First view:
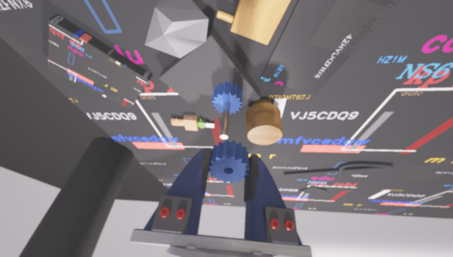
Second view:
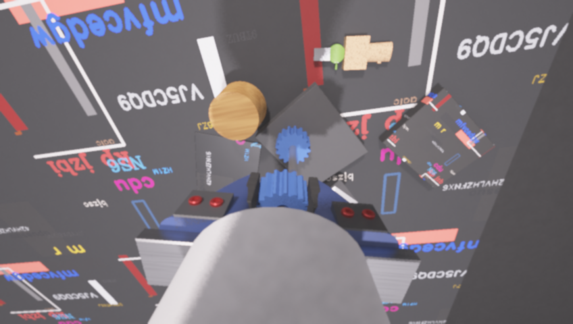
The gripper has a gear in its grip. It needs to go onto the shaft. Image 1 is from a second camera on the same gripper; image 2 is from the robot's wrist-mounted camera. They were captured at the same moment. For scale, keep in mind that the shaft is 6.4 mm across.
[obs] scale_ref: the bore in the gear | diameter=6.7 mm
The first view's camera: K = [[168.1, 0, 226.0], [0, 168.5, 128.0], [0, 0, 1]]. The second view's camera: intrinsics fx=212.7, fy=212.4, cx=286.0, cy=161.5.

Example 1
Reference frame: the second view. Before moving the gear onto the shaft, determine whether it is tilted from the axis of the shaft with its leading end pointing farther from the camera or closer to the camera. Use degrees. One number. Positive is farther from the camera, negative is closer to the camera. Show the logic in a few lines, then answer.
If it were straight, the gear would be seen about 36° from end-on
It's seen about 52° from end-on
Its tail end leans 52 - 36 = 16° farther from the camera, so its leading end points closer to the camera
Answer: -16
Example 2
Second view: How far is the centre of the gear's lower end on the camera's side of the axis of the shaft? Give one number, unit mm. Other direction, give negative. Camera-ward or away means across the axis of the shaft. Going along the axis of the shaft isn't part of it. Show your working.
The second view: leading end at [283, 185], shaft at [292, 173]
The first view: leading end at [229, 154], shaft at [223, 137]
Let g be the gap along the axis, d the offset away from the second view's camera, and s the offset to the right in the second view
s ≈ -5.8 mm
In the second view it looks 7.2 mm out along the axis: 0.53 g + 0.84 d + 0.03 s = 7.2
In the first view it looks 12.5 mm out along the axis: 0.83 g - 0.56 d - 0.02 s = 12.5
Solving: g = 14.6 mm, d = -0.4 mm
Answer: +0.4
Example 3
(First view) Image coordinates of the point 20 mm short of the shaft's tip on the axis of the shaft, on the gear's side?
[221, 159]
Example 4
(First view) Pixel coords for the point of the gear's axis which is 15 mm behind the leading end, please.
[228, 169]
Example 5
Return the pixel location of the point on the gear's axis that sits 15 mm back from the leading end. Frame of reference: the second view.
[282, 206]
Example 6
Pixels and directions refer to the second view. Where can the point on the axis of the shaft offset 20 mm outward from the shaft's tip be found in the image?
[292, 191]
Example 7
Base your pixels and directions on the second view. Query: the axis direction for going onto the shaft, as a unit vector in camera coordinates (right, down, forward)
[0.03, -0.49, 0.87]
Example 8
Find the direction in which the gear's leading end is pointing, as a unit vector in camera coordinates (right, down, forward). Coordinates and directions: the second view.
[0.01, -0.72, 0.69]
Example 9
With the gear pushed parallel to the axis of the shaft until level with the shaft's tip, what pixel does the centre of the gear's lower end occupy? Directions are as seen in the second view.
[284, 172]
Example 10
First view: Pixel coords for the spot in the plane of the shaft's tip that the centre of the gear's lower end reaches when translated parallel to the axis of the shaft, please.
[230, 138]
